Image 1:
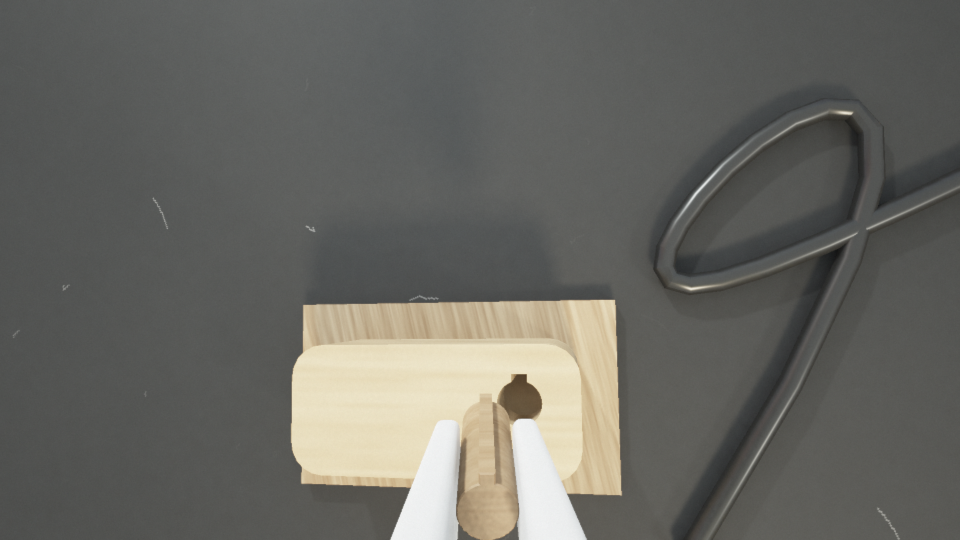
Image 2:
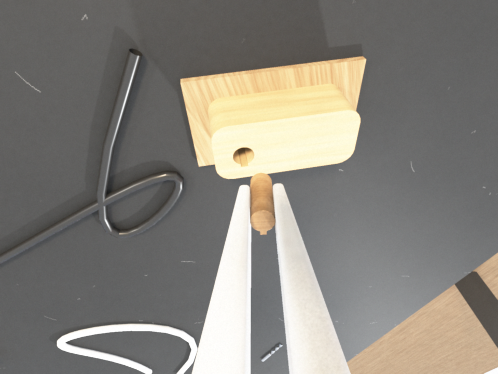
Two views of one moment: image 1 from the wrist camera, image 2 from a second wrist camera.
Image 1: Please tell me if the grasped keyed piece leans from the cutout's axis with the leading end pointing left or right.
Left
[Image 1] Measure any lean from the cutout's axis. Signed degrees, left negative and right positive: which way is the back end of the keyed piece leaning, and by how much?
+8°
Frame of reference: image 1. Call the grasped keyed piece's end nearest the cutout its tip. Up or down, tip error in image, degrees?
Up 14°
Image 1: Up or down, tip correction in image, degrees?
Down 14°
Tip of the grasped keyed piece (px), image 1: [486, 422]
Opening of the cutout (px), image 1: [519, 403]
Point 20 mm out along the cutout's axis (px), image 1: [510, 420]
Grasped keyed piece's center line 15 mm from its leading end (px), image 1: [486, 462]
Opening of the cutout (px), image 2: [243, 156]
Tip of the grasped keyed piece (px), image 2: [261, 181]
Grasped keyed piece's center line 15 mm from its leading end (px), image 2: [261, 200]
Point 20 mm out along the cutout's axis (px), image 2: [250, 184]
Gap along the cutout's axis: 19.9 mm
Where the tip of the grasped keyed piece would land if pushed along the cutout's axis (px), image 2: [253, 153]
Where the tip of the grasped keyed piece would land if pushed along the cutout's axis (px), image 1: [498, 405]
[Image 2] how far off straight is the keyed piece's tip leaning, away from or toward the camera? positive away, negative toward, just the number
+15°
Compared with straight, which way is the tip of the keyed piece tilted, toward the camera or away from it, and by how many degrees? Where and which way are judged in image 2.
Away from the camera, 15°
